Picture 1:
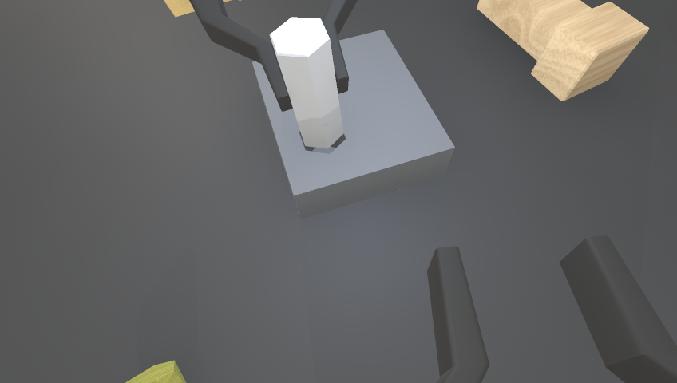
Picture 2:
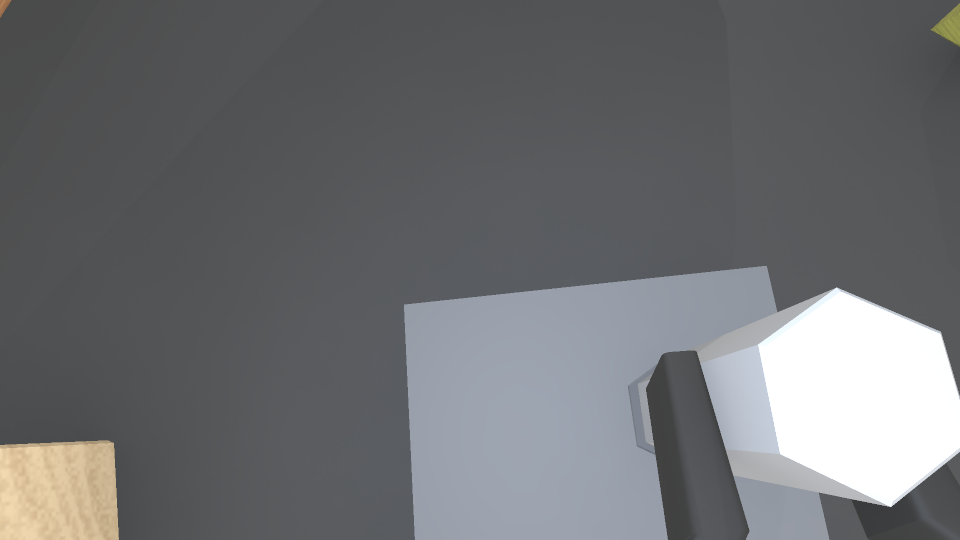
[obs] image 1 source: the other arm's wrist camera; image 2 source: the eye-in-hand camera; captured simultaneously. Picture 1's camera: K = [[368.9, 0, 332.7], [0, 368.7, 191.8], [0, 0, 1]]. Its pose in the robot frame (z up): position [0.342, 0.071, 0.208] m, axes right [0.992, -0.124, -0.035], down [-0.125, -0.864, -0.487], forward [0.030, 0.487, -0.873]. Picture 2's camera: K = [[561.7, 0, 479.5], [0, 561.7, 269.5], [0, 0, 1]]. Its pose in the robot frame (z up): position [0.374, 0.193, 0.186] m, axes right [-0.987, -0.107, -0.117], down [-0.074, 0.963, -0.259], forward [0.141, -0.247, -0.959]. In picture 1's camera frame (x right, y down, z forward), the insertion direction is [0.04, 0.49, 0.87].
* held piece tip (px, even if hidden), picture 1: (321, 131)
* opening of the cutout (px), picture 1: (322, 134)
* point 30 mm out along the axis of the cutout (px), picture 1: (318, 92)
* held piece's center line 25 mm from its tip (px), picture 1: (313, 97)
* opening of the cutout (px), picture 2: (684, 411)
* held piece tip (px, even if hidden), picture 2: (689, 409)
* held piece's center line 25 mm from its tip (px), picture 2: (739, 404)
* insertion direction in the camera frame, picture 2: [0.12, 0.26, 0.96]
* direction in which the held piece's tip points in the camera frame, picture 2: [0.04, 0.27, 0.96]
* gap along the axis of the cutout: 3 mm
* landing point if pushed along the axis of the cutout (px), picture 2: (686, 409)
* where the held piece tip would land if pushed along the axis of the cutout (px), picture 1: (321, 135)
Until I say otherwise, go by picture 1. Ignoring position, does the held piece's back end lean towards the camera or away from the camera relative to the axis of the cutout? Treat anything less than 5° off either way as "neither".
neither
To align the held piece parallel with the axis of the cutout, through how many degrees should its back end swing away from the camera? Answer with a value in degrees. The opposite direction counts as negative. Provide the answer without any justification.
1
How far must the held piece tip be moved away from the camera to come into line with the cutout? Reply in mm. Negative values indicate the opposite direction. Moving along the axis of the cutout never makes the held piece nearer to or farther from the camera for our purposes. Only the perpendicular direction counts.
0
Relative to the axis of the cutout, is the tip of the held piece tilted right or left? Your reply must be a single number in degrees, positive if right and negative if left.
5
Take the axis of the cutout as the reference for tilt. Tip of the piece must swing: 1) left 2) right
1
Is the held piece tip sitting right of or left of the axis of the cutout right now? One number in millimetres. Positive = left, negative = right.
0
